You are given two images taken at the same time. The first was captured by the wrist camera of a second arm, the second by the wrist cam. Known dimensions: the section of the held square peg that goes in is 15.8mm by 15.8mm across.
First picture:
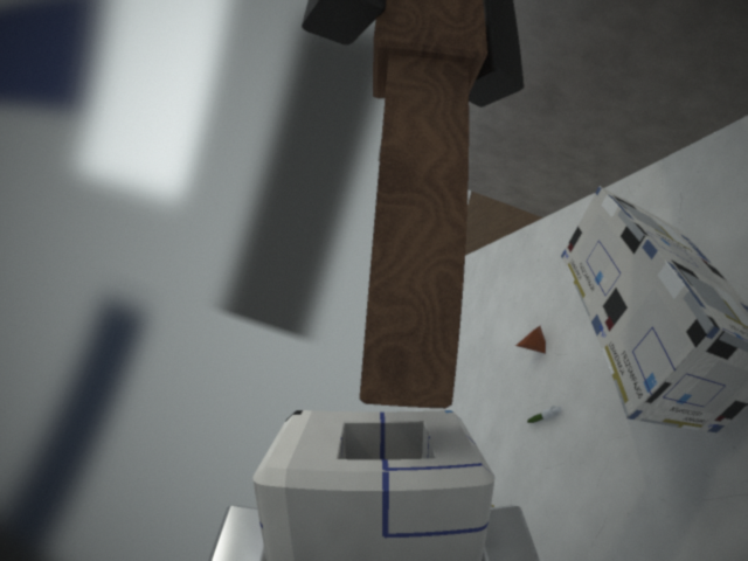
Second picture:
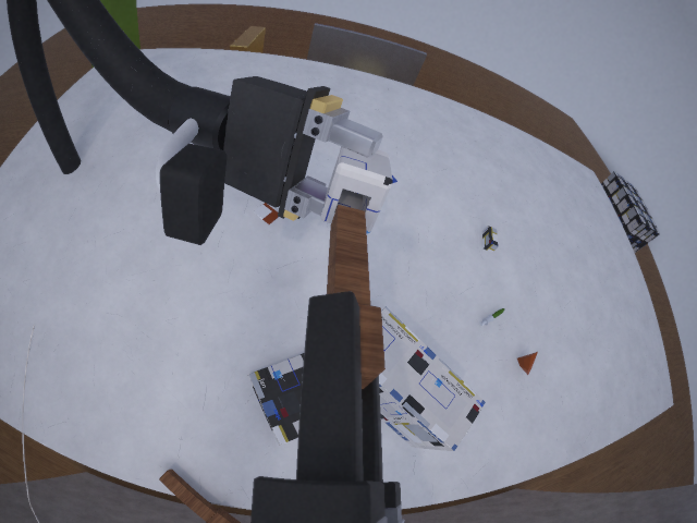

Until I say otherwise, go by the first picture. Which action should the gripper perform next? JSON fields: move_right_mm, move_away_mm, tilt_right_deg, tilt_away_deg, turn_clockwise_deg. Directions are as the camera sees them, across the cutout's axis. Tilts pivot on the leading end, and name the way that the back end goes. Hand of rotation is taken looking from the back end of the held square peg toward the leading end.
{"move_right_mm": -3.1, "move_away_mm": 1.4, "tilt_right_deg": -5, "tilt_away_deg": -5, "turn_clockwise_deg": 0}

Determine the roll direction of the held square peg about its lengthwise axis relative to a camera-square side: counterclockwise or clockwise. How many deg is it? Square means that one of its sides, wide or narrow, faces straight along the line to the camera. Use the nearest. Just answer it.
counterclockwise, 6 degrees

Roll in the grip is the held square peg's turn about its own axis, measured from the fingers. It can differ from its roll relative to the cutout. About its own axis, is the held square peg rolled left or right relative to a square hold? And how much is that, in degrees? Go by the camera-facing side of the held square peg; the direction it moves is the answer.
left, 31 degrees
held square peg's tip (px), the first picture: (402, 397)
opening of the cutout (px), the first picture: (385, 438)
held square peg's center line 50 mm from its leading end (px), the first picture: (421, 140)
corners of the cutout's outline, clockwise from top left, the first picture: (344, 421), (423, 421), (435, 457), (337, 458)
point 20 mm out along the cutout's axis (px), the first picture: (386, 341)
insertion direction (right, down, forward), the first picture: [0.00, 1.00, 0.02]
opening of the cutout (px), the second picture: (352, 205)
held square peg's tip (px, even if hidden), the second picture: (347, 217)
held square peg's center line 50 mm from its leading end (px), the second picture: (347, 287)
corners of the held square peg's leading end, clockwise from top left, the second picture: (339, 205), (362, 211), (355, 228), (332, 223)
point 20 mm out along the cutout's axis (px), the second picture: (350, 224)
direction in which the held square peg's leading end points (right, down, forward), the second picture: [0.00, -0.74, 0.67]
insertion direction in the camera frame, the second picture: [0.06, -0.66, 0.75]
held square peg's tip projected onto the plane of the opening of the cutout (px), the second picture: (348, 208)
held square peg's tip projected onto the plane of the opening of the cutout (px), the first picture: (401, 442)
